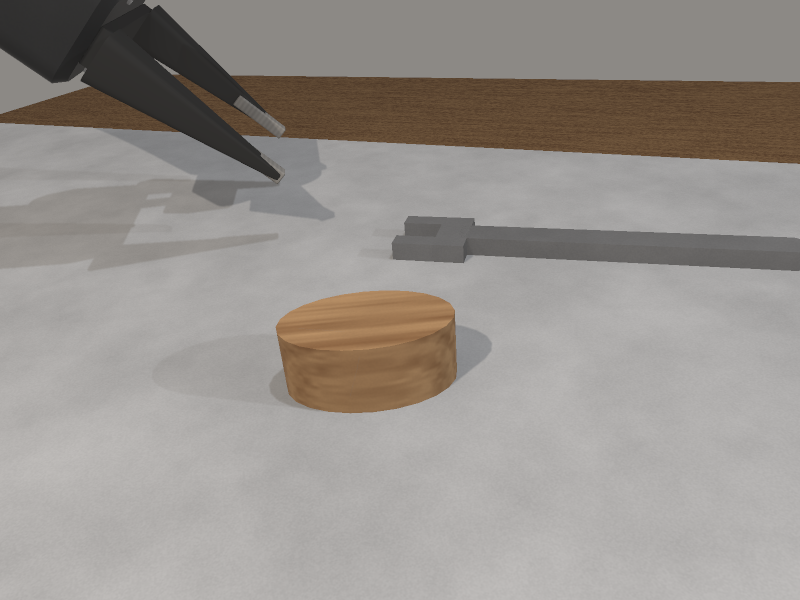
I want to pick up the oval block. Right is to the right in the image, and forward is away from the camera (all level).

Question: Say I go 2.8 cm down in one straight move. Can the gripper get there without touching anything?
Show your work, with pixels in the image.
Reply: Path of the gripper's tip: [281, 152] to [289, 197]
Height above the table: 3.5 cm to 0.8 cm
Nothing is in the way.
Answer: Yes.
